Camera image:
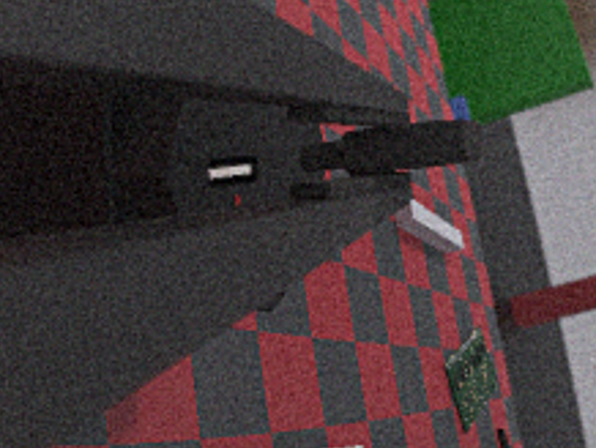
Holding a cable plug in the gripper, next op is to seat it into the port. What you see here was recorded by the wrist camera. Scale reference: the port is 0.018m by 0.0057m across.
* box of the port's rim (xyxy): [206, 154, 259, 190]
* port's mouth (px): [234, 171]
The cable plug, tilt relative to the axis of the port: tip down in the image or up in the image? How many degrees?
5° down
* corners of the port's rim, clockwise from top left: [206, 159], [257, 154], [259, 181], [208, 190]
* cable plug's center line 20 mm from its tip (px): [411, 147]
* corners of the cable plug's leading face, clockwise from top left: [297, 145], [334, 145], [336, 169], [300, 173]
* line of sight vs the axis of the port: 56°
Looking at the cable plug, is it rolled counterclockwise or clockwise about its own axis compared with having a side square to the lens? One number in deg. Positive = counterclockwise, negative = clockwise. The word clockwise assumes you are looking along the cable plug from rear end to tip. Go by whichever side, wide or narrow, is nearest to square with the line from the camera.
-2
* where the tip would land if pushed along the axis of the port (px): [270, 159]
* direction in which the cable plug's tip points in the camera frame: [-0.95, 0.11, 0.29]
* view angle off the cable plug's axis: 65°
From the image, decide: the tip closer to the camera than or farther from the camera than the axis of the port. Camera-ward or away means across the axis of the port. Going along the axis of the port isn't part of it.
farther
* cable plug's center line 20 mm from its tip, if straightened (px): [410, 156]
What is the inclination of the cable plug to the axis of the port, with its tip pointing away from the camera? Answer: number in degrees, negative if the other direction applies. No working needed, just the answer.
-1
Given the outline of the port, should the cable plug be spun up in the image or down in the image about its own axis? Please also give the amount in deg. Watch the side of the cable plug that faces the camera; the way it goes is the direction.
2° down
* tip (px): [318, 158]
